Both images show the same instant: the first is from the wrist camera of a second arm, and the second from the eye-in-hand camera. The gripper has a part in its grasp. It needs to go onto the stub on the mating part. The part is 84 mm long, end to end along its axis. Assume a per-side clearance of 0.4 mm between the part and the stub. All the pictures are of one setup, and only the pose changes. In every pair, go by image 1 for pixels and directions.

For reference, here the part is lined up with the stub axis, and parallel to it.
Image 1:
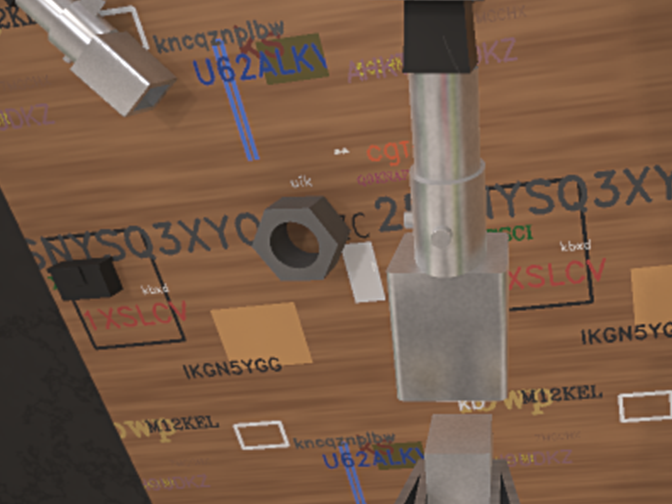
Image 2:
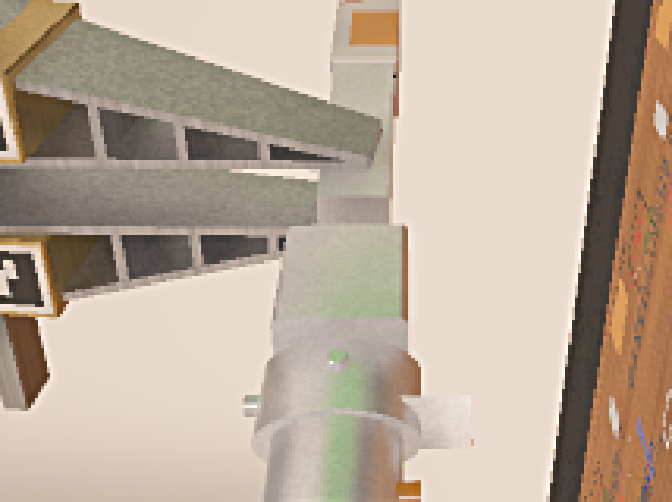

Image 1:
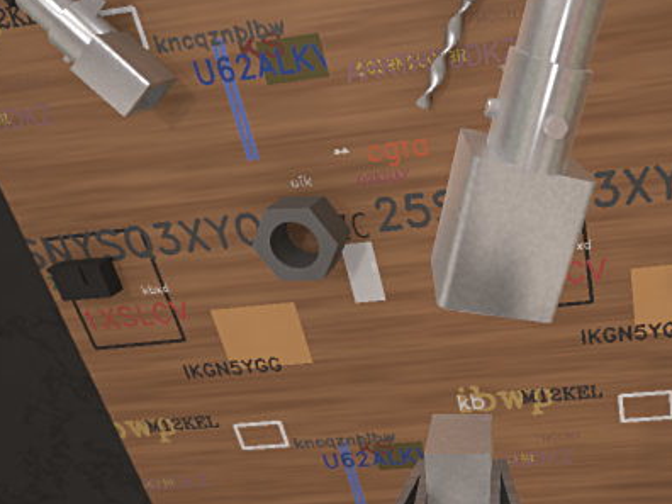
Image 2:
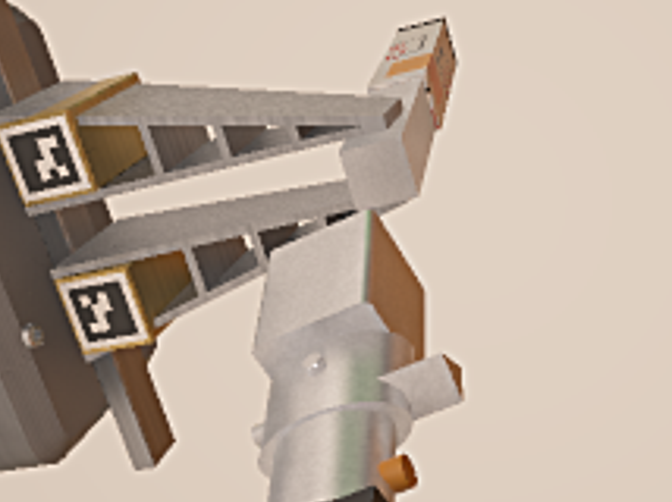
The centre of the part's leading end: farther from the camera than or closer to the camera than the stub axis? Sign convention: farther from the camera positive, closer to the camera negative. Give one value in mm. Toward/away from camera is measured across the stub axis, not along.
-3.7
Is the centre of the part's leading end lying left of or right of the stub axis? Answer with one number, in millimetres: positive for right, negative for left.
+6.0
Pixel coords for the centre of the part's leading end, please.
(488, 289)
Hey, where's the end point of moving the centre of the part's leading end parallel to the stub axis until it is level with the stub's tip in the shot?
(491, 443)
